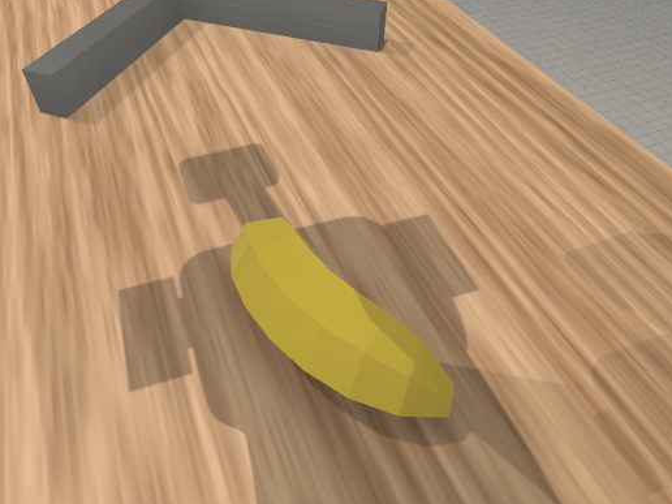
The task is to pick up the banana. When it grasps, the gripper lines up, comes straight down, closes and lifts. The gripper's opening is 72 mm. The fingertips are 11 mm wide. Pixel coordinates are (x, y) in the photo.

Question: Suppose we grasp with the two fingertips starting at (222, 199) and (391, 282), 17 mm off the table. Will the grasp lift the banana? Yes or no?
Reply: No
